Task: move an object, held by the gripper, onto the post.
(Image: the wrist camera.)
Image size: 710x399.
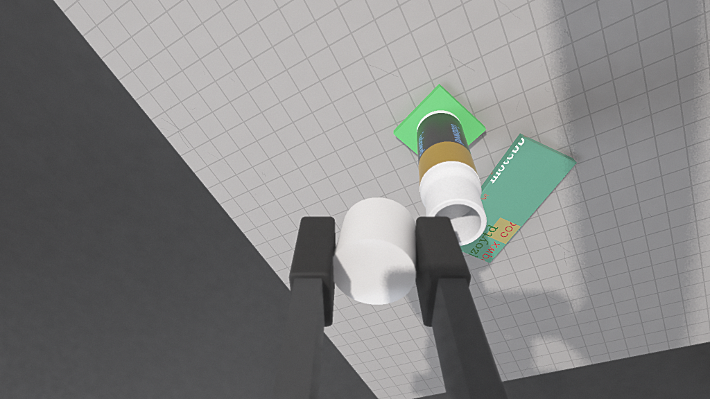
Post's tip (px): (456, 224)
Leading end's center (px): (379, 228)
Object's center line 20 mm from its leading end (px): (373, 266)
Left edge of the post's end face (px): (428, 225)
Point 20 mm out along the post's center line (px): (463, 261)
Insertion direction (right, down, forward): [0.11, -0.53, 0.84]
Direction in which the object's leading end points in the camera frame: [0.14, -0.50, 0.85]
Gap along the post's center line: 6.8 mm
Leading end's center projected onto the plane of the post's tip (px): (380, 217)
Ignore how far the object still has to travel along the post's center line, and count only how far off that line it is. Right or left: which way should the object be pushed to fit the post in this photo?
It should be pushed to the right.
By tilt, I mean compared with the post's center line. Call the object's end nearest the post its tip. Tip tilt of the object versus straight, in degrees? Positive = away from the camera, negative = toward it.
+2°
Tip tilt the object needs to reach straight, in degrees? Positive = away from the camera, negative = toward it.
-2°
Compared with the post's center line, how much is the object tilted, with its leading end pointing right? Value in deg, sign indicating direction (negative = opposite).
1
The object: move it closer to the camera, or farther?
Farther
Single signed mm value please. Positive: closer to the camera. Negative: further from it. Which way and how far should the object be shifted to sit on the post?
-4.2
